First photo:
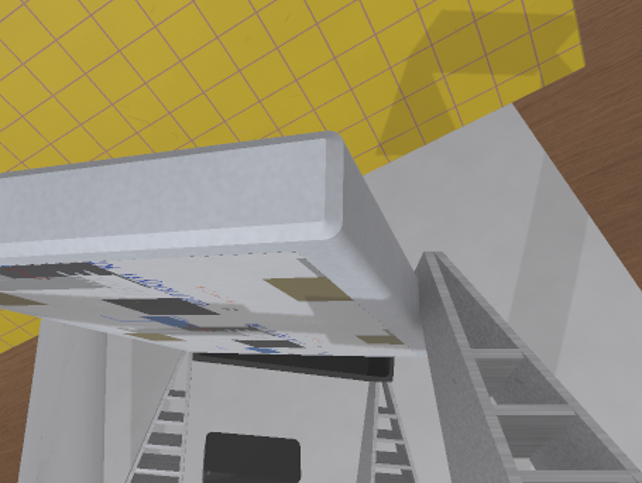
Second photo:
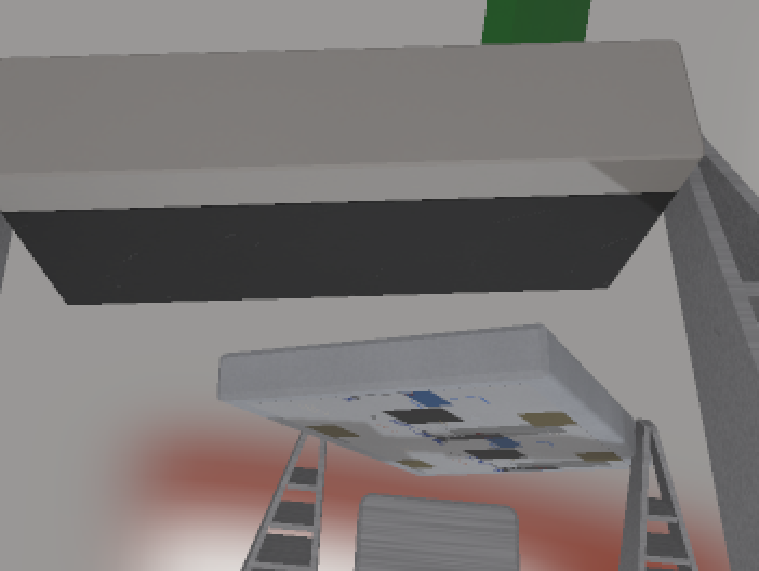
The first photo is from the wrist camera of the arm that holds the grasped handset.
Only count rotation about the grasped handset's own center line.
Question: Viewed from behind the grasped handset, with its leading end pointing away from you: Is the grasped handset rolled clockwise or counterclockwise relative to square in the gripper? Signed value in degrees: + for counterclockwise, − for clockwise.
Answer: -4
